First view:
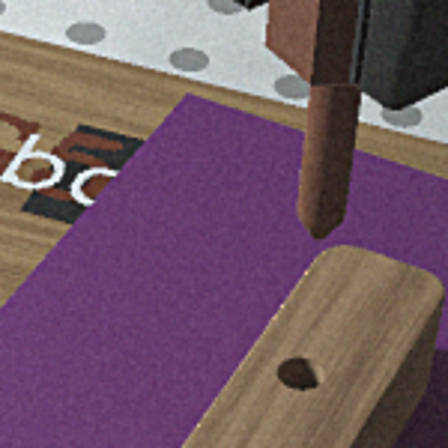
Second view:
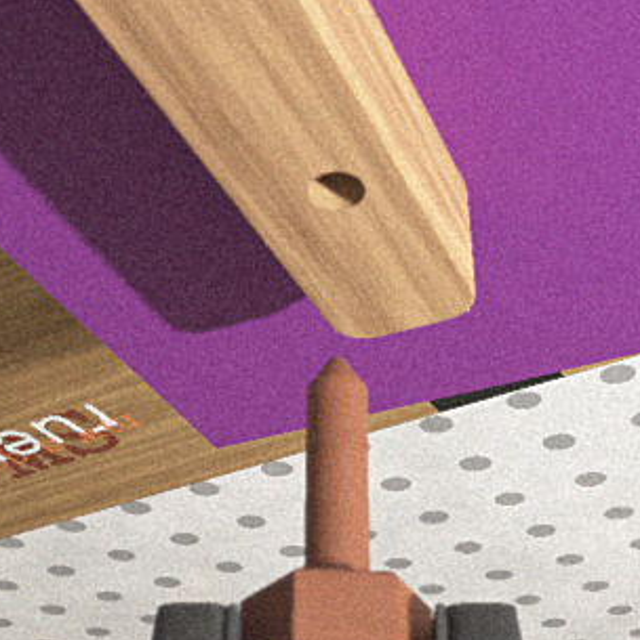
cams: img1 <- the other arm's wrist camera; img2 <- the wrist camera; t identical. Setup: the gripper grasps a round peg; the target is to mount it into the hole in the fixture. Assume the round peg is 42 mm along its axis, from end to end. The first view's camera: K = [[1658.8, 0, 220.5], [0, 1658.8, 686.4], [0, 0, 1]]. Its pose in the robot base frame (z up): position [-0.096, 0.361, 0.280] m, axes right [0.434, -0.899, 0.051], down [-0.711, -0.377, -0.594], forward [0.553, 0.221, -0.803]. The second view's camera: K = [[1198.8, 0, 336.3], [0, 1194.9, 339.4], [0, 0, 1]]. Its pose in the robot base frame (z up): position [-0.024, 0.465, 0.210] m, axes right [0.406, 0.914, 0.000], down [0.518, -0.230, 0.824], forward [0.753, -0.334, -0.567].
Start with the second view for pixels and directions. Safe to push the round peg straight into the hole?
Yes. It's lined up and straight, so push it straight in.
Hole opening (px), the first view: [300, 373]
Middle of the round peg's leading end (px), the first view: [318, 237]
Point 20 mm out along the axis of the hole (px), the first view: [313, 264]
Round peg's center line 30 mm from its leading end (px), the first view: [342, 34]
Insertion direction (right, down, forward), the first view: [-0.05, 0.59, 0.80]
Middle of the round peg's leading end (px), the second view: [336, 360]
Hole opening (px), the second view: [336, 191]
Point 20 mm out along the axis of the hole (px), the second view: [336, 325]
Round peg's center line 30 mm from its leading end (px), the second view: [336, 621]
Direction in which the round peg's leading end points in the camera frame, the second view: [0.00, -0.82, 0.57]
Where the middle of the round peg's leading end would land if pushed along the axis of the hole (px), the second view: [336, 192]
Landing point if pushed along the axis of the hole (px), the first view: [301, 373]

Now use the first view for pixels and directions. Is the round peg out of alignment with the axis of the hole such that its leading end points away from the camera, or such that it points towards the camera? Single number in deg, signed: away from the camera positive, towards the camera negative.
0
